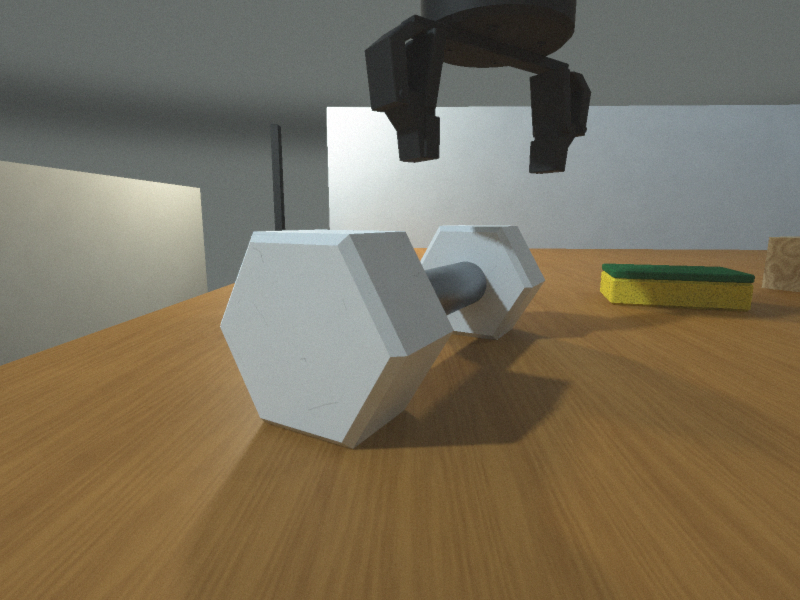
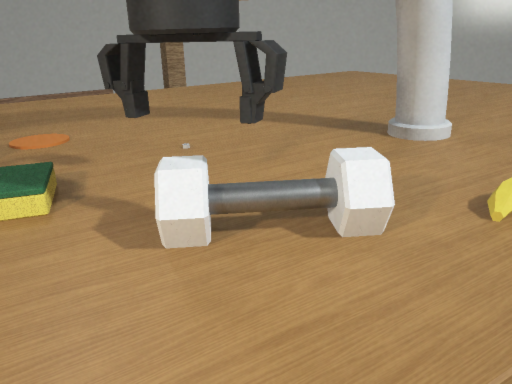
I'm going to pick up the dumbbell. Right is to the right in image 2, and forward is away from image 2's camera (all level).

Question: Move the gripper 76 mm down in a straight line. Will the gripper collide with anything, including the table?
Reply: Yes.
